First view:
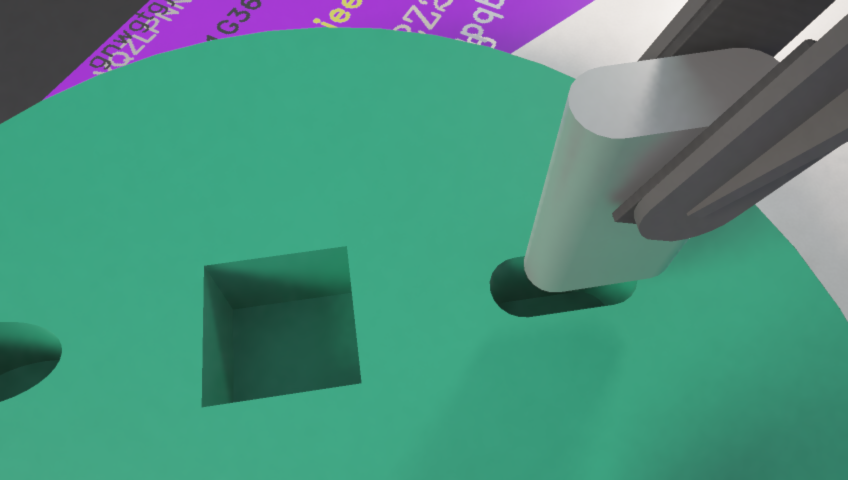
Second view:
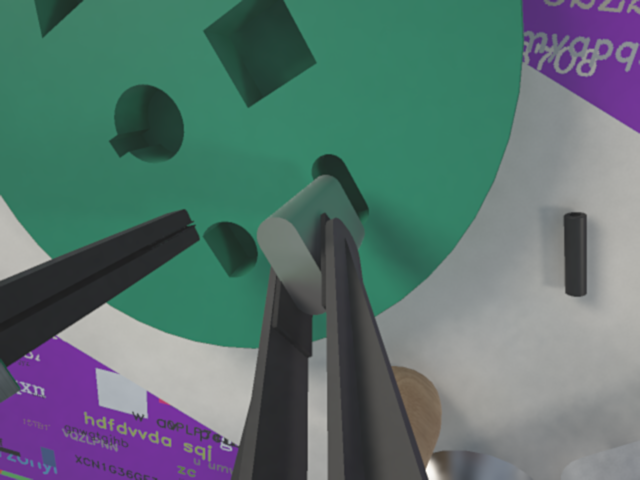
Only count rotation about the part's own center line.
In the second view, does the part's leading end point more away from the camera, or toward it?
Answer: Away
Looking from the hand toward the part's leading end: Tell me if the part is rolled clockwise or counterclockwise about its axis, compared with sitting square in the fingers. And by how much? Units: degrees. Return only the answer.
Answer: 0.0°
